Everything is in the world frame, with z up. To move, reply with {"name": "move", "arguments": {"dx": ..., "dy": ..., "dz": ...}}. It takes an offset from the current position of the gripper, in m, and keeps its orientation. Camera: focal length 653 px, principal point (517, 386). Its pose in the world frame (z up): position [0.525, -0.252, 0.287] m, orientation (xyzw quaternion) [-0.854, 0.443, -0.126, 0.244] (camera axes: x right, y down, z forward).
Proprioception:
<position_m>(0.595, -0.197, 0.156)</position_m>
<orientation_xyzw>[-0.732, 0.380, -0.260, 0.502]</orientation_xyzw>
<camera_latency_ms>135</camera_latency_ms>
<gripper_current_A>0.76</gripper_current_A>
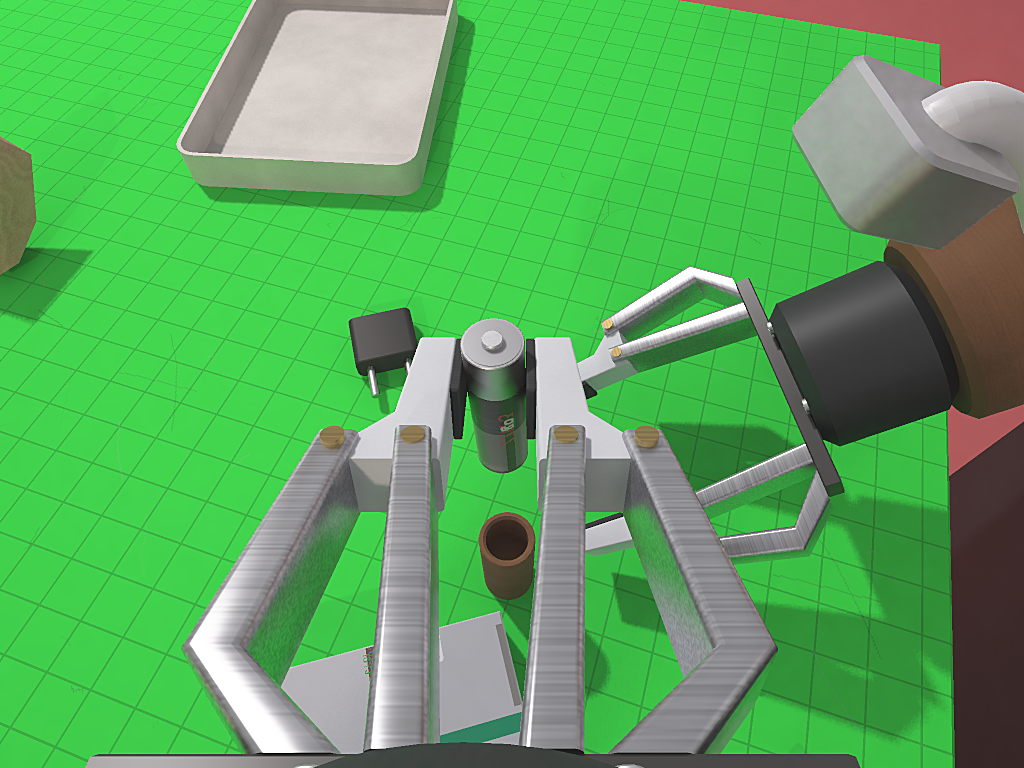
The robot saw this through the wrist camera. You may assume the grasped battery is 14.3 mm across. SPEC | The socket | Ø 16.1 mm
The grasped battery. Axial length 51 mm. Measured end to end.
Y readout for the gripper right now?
-0.197 m
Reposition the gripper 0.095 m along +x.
{"name": "move", "arguments": {"dx": 0.095, "dy": 0.000, "dz": 0.000}}
